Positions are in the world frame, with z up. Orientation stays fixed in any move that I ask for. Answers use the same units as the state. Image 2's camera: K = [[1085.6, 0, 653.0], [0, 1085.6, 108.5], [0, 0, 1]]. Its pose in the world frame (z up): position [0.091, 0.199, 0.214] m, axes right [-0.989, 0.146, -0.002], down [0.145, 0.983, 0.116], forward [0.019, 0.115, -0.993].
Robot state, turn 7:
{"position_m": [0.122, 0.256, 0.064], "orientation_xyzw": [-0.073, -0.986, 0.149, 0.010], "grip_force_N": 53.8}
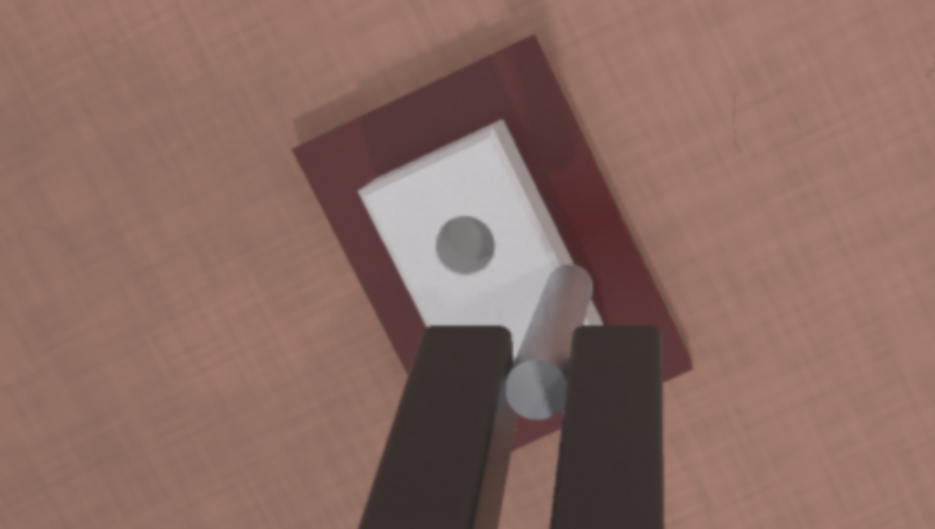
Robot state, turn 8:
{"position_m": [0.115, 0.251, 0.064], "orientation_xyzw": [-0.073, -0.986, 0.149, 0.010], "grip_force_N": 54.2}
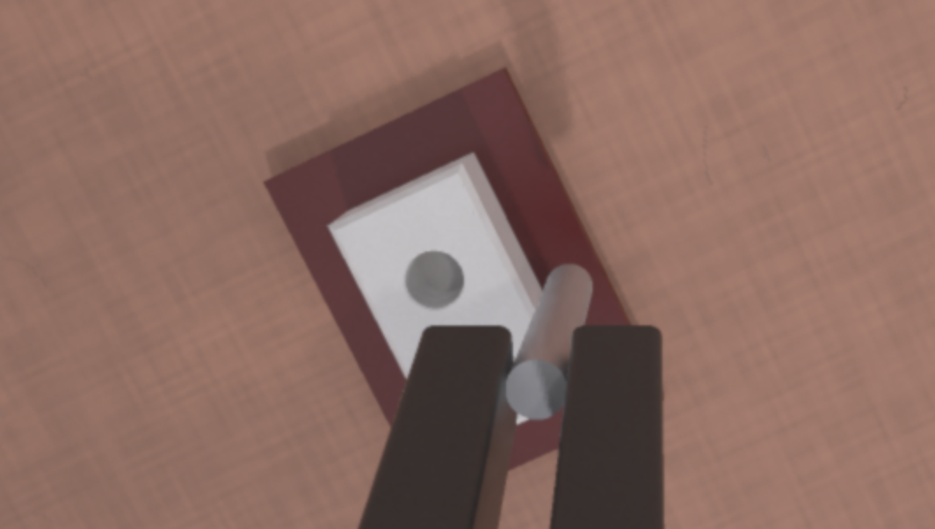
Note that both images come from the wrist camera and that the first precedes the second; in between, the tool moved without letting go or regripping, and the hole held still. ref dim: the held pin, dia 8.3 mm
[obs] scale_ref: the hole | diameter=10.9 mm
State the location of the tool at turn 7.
[0.122, 0.256, 0.064]
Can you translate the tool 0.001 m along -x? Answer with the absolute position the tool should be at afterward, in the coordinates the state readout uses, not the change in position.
[0.114, 0.251, 0.064]
